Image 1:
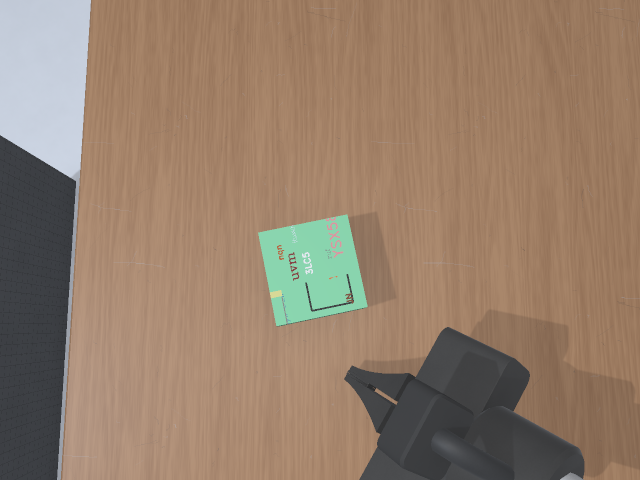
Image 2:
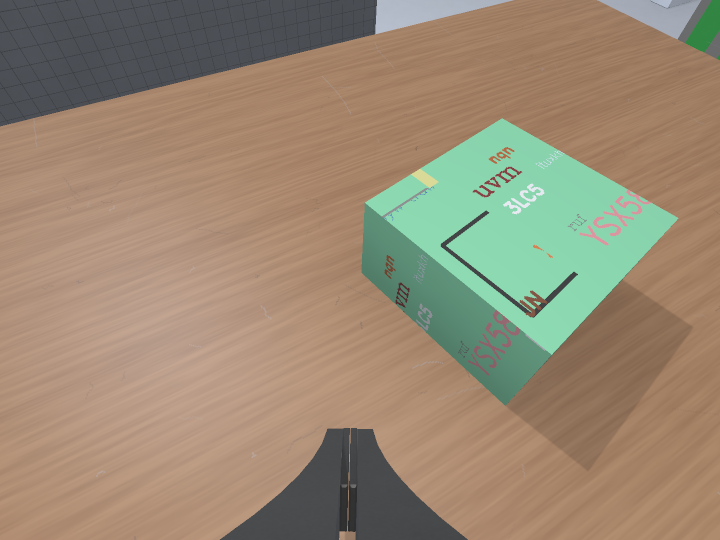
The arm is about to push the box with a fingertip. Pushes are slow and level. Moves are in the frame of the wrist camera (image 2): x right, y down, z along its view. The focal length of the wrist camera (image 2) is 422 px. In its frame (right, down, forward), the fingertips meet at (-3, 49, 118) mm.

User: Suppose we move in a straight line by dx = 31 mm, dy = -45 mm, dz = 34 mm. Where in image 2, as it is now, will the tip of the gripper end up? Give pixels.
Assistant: (437, 281)

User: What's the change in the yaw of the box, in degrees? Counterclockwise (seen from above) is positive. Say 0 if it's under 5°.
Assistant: -10
